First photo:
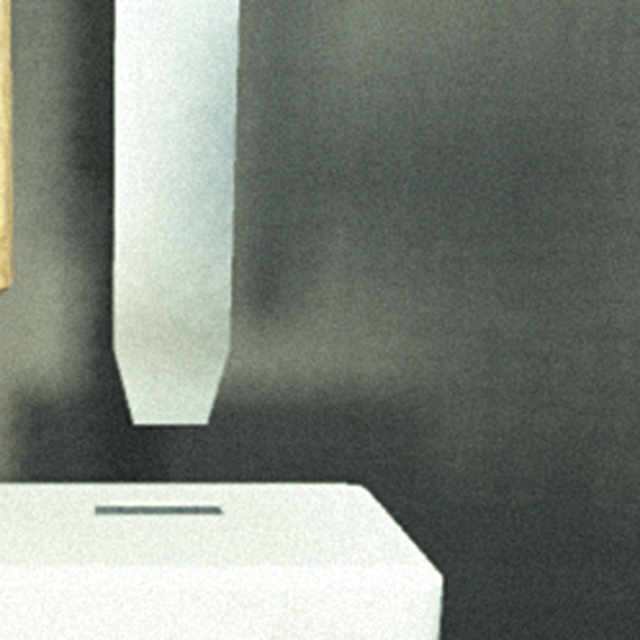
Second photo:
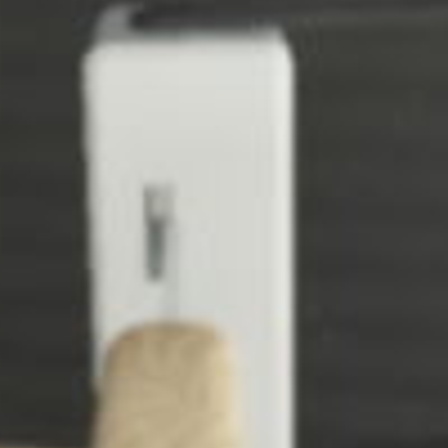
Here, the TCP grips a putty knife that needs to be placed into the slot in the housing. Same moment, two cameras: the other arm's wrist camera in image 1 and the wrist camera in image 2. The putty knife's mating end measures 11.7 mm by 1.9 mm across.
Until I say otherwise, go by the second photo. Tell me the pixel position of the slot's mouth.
[159, 235]

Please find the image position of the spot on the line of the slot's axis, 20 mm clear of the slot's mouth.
[156, 280]

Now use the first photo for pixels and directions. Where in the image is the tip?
[170, 423]

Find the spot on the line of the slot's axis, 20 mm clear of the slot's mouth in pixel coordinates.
[160, 324]

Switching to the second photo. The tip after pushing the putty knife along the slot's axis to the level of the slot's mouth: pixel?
[176, 228]

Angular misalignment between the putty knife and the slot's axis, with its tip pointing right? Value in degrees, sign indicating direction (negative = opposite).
0.0

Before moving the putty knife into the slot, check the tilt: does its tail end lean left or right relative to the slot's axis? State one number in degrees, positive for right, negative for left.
0.0

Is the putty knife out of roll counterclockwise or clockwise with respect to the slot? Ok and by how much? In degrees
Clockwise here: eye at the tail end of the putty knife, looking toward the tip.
0.0°

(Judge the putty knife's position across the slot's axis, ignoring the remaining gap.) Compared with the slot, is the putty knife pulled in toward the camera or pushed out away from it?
Pulled in

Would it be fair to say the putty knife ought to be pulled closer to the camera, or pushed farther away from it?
pushed

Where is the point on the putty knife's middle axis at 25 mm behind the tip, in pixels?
[173, 312]

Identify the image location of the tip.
[175, 249]

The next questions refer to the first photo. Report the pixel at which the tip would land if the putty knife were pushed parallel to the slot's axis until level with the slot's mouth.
[168, 515]

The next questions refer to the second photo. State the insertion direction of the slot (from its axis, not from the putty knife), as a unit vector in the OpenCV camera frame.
[0.04, -0.30, 0.95]

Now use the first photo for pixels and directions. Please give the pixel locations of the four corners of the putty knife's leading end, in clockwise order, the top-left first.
[134, 422], [205, 422], [206, 424], [134, 424]

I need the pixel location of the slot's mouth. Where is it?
[158, 507]

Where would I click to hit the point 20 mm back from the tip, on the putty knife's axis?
[173, 229]

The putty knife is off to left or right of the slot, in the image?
Right
